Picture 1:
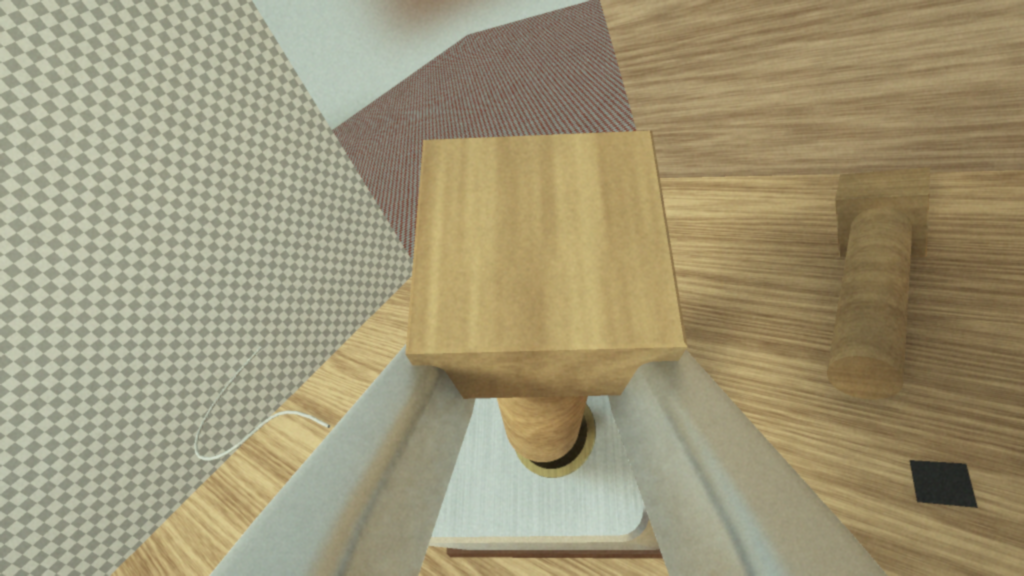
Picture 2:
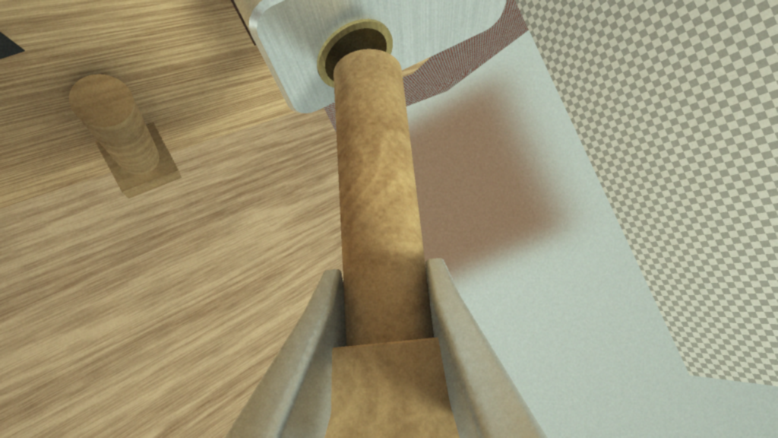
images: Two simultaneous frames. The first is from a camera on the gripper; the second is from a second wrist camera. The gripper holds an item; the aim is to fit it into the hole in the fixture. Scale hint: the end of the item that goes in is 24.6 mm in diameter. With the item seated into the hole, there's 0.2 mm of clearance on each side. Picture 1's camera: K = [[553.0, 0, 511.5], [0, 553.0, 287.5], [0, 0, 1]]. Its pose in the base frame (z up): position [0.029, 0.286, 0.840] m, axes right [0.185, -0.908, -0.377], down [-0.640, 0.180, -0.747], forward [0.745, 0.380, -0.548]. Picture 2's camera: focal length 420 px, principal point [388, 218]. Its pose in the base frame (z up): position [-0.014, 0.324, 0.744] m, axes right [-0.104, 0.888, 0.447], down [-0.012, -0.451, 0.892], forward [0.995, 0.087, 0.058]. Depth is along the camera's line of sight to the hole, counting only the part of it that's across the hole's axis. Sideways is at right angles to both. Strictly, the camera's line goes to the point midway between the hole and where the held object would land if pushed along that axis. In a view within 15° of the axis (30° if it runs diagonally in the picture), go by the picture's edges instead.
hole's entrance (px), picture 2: [356, 57]
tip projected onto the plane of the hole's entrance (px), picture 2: [358, 58]
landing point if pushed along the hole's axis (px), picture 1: [551, 429]
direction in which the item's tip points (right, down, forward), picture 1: [0.05, 0.46, 0.89]
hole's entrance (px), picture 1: [552, 431]
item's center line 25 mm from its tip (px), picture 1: [541, 403]
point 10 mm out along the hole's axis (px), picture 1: [541, 424]
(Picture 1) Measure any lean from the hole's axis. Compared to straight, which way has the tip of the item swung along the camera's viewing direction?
Away from the camera
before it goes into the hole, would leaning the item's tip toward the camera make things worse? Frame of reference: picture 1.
no
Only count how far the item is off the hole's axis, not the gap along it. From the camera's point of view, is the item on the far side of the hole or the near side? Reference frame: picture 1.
The far side
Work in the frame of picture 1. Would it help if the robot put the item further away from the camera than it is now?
No
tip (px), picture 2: [367, 74]
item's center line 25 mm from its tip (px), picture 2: [372, 133]
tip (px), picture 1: [541, 423]
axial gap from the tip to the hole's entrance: 8.3 mm
